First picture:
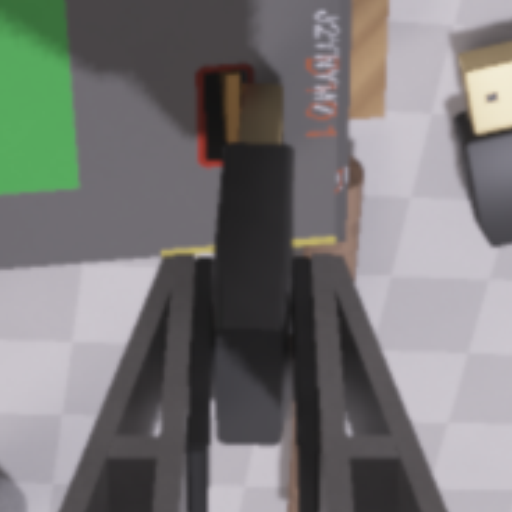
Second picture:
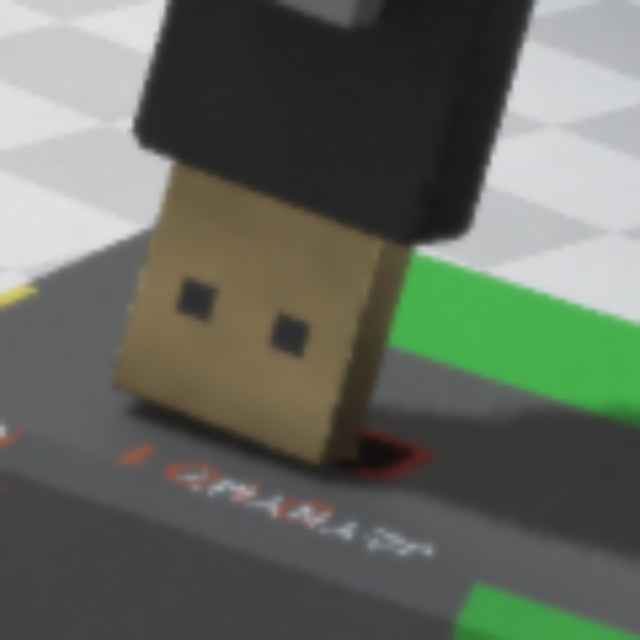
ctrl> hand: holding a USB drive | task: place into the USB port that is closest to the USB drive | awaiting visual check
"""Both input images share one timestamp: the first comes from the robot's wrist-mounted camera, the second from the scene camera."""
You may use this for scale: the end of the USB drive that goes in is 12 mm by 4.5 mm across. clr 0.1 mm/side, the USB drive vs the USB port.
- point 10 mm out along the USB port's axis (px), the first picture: (234, 182)

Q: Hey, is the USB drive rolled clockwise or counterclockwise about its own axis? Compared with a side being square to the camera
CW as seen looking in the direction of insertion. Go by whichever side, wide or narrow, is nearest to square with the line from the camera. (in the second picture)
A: clockwise
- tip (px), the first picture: (262, 128)
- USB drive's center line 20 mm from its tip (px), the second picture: (340, 37)
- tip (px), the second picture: (231, 423)
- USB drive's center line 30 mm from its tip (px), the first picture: (250, 348)

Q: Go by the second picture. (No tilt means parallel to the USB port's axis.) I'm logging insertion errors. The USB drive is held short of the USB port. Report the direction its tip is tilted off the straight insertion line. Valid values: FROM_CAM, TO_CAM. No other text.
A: TO_CAM
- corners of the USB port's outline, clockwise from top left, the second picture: (161, 402), (204, 381), (420, 453), (379, 475)

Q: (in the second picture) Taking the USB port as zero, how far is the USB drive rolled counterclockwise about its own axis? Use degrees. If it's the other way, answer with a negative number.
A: -1
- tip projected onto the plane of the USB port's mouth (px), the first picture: (262, 124)
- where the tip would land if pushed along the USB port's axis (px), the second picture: (229, 436)
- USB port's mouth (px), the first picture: (225, 116)
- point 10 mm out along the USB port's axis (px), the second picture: (325, 237)
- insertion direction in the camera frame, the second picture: [-0.17, 0.97, 0.19]
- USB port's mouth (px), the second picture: (290, 427)
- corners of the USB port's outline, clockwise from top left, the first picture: (202, 71), (247, 68), (248, 158), (205, 162)

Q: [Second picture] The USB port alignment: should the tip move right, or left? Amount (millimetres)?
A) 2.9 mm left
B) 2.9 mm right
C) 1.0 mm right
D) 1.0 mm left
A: B

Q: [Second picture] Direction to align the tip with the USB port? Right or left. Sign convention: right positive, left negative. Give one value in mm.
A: +2.9

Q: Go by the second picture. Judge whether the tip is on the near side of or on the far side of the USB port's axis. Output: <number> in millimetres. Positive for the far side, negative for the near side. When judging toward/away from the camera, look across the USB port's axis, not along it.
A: -3.0
